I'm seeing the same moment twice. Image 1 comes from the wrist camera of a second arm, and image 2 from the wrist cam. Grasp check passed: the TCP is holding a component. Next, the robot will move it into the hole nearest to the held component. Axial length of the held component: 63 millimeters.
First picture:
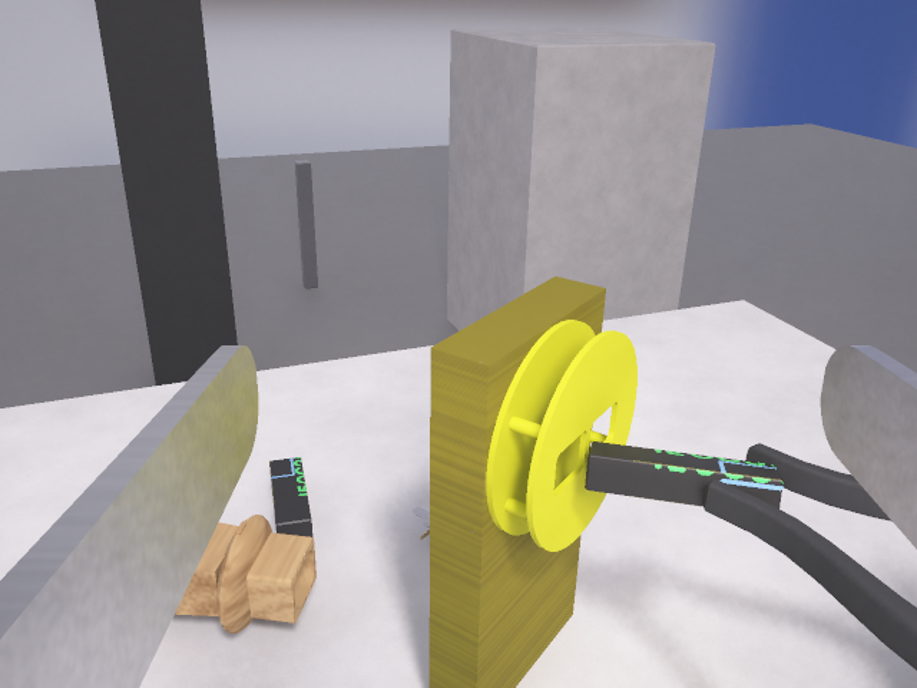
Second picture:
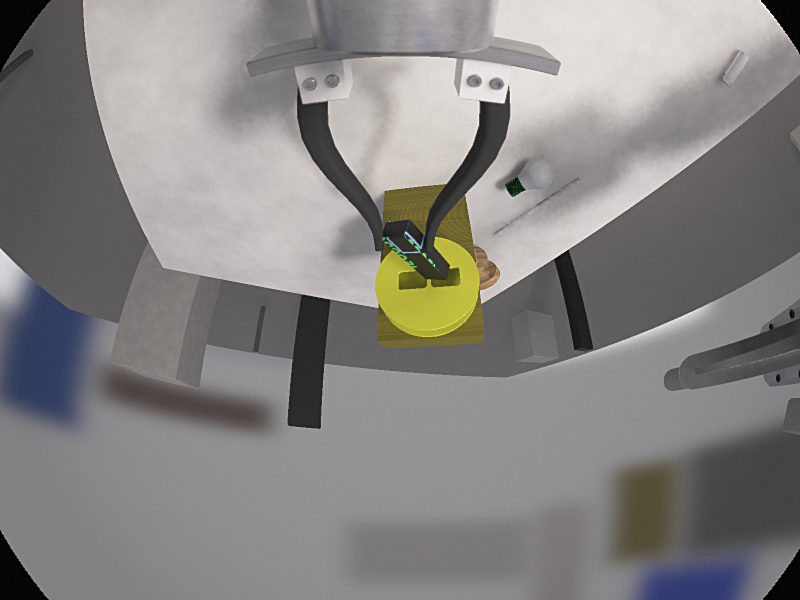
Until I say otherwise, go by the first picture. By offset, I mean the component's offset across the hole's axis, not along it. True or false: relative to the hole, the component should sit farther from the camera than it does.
False
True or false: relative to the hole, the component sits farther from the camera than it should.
True
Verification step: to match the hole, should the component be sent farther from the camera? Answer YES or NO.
NO
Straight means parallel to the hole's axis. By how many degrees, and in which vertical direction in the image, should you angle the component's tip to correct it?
13° up
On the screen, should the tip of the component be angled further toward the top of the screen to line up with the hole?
Yes
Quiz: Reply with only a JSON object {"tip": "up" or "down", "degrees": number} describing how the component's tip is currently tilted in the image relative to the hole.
{"tip": "down", "degrees": 13}
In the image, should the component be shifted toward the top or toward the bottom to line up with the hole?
Toward the bottom
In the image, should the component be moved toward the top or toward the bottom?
Bottom
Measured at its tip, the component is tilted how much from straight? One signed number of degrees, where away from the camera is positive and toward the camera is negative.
-17°
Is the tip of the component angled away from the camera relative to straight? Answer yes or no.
no
